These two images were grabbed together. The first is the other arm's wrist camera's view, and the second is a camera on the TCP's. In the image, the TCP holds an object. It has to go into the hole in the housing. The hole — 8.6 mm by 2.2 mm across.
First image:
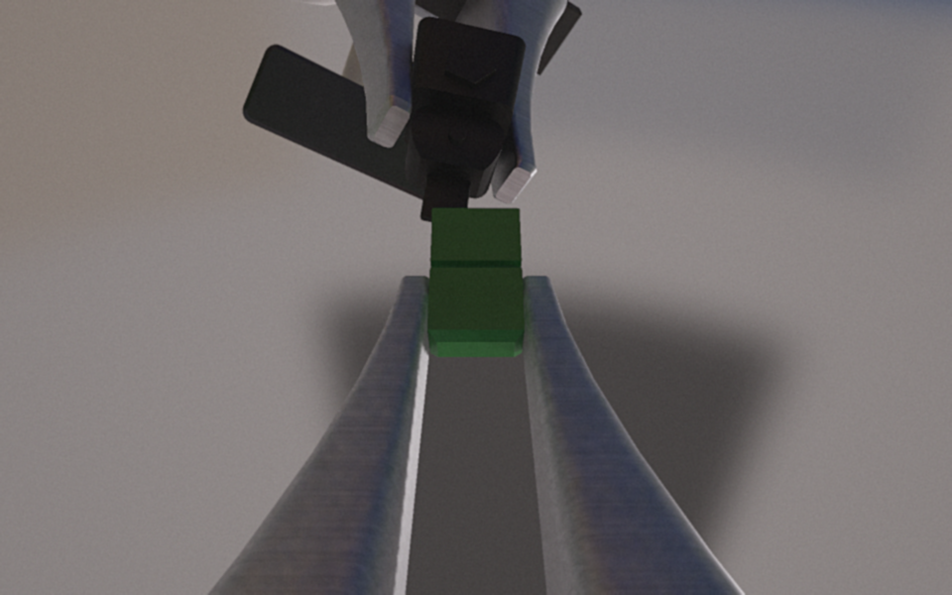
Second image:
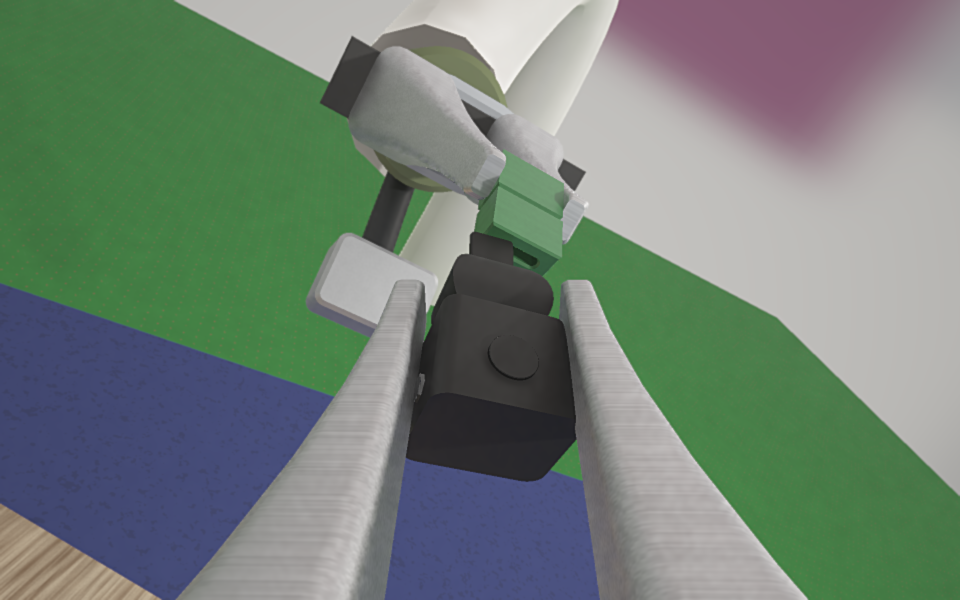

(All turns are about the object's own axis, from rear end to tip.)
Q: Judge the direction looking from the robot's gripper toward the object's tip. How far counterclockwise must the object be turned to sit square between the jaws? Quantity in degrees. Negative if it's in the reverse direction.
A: 20
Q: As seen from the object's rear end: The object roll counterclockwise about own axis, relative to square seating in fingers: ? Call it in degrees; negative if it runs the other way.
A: -20
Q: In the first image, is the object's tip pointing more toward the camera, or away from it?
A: toward
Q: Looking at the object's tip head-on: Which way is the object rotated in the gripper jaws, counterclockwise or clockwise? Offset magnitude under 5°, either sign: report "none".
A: counterclockwise
